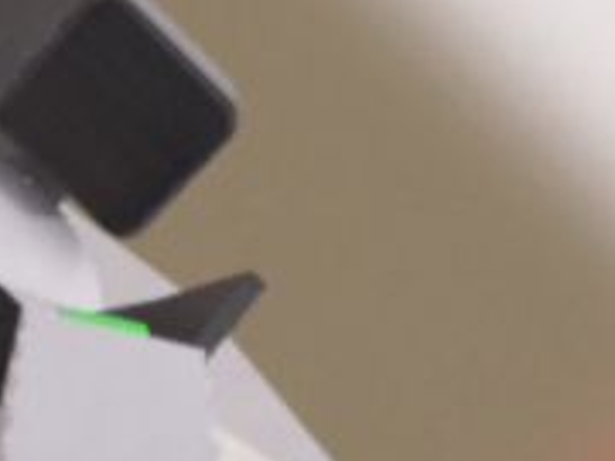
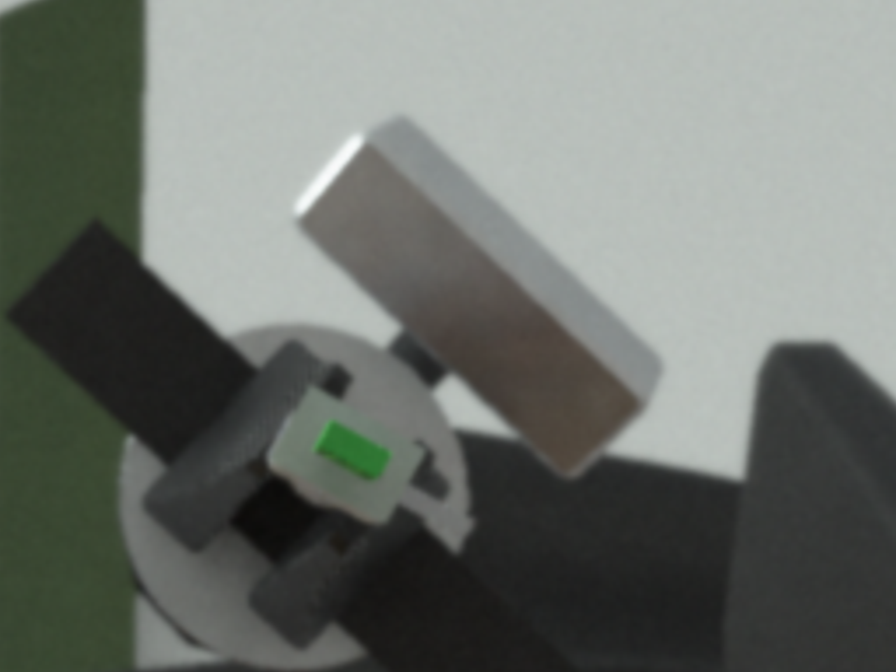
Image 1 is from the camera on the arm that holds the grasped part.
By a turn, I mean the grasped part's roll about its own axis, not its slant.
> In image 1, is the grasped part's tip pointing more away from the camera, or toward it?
away

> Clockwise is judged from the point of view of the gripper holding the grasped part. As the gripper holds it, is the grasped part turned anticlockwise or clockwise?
clockwise
